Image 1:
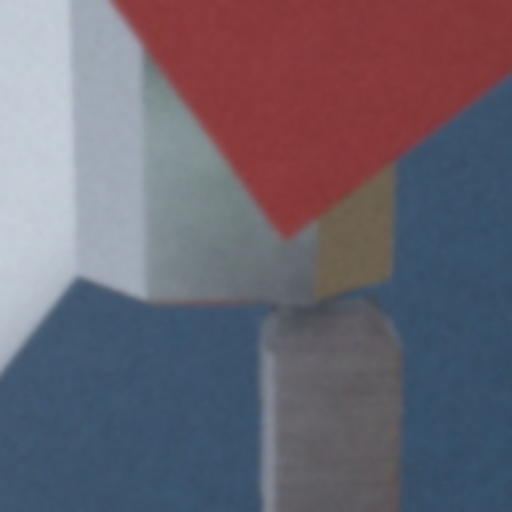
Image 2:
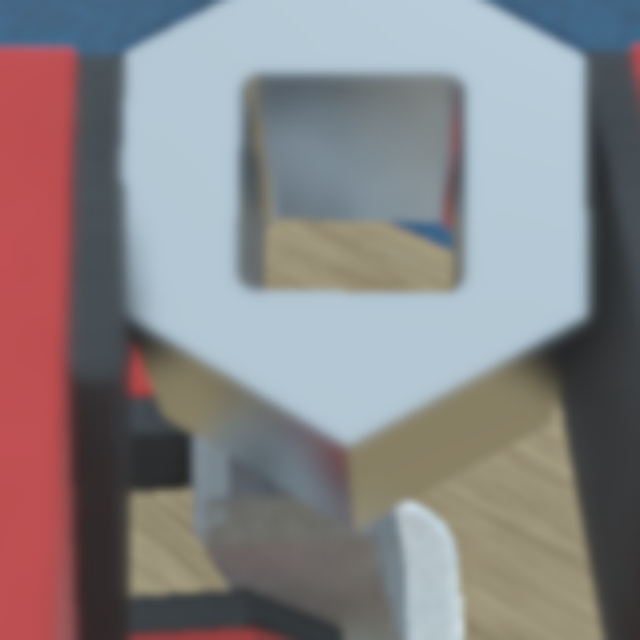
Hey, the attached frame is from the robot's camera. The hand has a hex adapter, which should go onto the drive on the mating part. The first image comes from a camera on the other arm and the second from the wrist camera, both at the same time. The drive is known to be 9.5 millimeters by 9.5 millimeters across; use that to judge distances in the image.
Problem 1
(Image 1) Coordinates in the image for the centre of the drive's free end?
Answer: (329, 307)

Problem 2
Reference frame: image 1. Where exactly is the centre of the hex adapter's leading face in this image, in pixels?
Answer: (233, 279)

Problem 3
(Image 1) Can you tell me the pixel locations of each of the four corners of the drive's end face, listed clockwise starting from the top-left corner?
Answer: (272, 296), (378, 293), (390, 318), (277, 321)

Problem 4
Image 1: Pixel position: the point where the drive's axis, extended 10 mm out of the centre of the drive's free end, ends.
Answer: (329, 163)

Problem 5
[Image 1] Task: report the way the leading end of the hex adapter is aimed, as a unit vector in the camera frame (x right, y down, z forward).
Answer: [0.00, 0.94, 0.33]

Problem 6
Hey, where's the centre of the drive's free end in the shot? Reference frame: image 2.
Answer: (279, 444)

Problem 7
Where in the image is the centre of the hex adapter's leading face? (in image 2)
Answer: (358, 312)

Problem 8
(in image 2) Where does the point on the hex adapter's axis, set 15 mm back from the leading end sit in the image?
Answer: (354, 242)

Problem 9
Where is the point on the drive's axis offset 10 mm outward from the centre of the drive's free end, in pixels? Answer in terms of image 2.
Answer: (264, 404)

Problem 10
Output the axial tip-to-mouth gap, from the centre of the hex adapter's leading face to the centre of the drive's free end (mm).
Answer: 1

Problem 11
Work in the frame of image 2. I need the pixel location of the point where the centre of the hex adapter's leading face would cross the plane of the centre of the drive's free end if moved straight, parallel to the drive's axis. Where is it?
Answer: (359, 317)

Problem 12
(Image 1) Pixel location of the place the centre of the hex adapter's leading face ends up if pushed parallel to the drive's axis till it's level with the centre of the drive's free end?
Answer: (234, 296)

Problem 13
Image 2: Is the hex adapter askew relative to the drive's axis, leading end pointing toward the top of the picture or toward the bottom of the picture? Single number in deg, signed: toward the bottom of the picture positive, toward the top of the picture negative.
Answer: -1

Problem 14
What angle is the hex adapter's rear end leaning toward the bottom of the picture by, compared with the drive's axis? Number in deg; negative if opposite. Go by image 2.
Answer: 1

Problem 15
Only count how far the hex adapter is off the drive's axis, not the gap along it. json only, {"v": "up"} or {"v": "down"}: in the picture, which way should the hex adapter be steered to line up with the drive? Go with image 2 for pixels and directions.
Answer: {"v": "down"}

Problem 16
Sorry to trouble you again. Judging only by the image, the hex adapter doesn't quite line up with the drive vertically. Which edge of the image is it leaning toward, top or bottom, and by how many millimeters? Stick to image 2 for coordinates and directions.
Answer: Top, 7 mm

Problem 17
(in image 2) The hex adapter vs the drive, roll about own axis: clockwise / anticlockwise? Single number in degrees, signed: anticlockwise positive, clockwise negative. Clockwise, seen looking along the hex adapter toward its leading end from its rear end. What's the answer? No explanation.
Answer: -3

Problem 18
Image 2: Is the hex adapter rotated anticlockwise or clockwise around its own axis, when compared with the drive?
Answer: clockwise

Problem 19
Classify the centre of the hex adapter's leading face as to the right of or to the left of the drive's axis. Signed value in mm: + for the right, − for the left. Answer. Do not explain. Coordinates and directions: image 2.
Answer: 4

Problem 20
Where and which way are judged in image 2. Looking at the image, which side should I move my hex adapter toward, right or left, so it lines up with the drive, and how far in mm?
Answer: Left, 4 mm

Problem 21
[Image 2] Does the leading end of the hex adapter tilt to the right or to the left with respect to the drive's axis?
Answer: left

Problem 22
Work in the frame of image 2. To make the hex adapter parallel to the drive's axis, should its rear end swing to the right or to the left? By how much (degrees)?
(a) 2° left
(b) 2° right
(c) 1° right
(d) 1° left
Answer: a

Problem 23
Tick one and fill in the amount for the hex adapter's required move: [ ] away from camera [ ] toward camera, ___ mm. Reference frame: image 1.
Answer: Toward camera, 4 mm
